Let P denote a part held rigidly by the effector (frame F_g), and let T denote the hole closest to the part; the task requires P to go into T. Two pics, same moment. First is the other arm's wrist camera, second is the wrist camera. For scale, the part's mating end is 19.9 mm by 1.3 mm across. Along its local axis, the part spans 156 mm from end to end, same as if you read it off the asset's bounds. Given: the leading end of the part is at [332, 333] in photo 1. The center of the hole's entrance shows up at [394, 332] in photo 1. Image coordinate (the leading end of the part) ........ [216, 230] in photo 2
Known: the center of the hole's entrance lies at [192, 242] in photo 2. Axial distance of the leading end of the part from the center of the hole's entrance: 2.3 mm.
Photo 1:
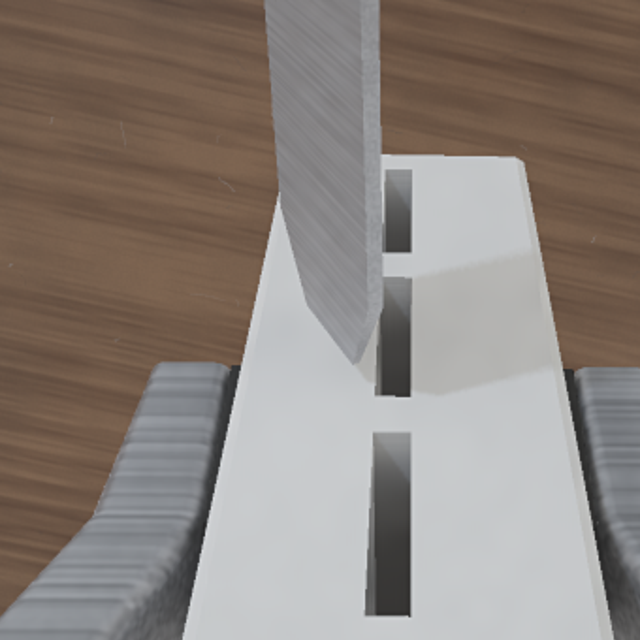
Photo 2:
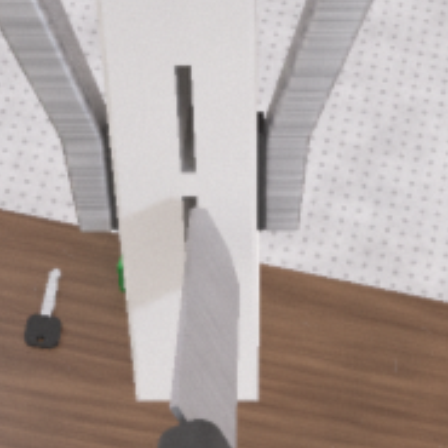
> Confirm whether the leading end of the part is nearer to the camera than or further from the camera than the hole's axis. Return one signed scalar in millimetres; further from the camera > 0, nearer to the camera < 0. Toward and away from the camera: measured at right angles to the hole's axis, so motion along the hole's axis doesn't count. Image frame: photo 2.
-5
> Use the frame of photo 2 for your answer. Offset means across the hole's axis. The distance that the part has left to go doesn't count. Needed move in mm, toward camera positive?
-5 mm
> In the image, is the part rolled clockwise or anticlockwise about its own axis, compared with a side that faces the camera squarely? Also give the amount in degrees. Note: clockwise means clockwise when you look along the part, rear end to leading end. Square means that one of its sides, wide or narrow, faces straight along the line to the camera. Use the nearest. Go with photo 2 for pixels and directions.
Anticlockwise, 30°
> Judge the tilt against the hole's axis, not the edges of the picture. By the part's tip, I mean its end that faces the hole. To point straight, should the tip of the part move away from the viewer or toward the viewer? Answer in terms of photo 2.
toward
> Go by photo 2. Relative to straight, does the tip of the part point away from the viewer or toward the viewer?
away
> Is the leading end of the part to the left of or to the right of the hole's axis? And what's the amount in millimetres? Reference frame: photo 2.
Right, 5 mm
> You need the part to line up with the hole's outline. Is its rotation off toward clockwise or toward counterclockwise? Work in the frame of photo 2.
It's off toward counterclockwise.
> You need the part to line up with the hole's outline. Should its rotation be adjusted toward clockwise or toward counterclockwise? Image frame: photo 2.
It should be adjusted toward clockwise.
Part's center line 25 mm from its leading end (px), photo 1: [318, 50]
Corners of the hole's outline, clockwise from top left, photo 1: [380, 276], [411, 277], [411, 396], [374, 396]
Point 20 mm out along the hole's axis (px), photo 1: [394, 122]
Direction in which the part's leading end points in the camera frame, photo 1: [-0.02, 0.75, 0.66]
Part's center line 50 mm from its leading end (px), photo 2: [208, 364]
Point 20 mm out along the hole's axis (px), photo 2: [187, 293]
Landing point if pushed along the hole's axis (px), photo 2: [217, 225]
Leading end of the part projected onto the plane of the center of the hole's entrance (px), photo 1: [333, 355]
